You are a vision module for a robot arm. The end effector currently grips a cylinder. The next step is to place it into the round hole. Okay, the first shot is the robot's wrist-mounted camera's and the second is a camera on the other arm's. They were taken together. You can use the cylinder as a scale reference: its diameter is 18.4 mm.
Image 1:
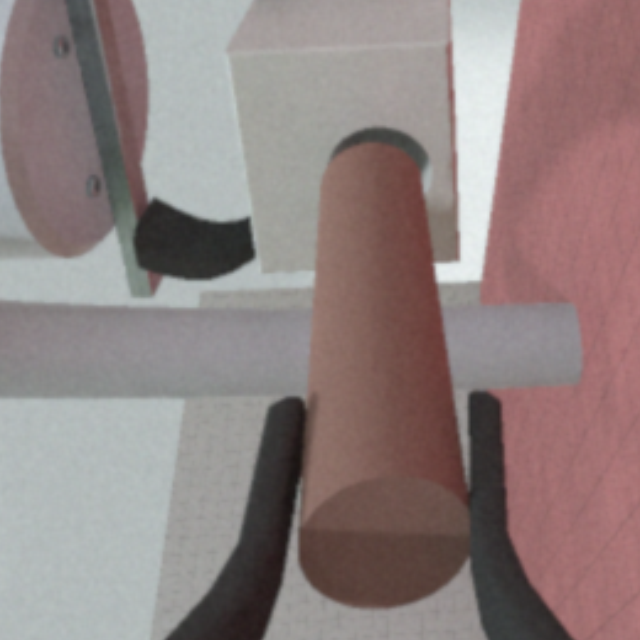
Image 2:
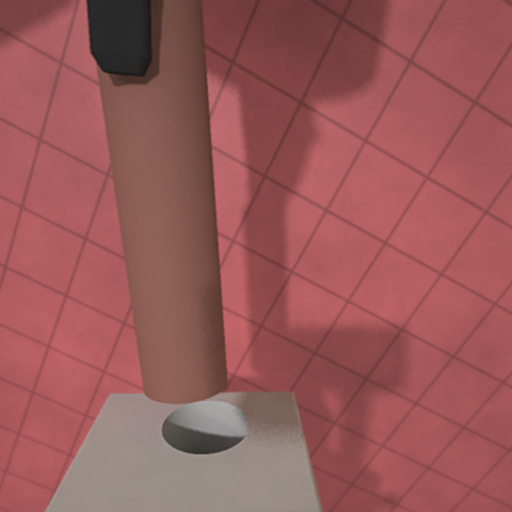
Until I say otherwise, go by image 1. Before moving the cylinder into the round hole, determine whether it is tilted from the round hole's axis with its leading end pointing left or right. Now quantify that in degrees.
5 degrees left
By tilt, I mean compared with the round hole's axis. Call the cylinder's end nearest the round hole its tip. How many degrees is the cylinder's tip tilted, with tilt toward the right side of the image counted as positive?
-5°
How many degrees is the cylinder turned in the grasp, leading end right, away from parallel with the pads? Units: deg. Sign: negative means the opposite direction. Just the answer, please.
-6
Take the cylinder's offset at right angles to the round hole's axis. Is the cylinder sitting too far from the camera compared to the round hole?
No
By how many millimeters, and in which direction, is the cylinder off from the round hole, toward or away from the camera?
3.7 mm toward the camera
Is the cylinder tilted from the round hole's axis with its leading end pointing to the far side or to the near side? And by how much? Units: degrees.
3 degrees to the far side
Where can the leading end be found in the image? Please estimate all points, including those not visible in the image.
x=372, y=188
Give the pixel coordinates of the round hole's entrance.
x=379, y=173
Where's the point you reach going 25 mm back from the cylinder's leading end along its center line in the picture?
x=375, y=270
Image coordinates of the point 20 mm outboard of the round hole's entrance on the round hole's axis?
x=372, y=234
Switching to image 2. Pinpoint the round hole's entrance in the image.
x=205, y=424
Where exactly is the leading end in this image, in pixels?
x=186, y=383
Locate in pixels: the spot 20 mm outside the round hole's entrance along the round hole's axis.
x=201, y=347
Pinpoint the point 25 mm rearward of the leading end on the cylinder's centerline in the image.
x=174, y=270
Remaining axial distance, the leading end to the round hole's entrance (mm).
11.4 mm
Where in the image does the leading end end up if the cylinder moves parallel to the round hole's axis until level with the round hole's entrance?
x=189, y=426
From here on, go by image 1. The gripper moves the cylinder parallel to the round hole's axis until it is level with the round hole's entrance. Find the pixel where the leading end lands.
x=376, y=156
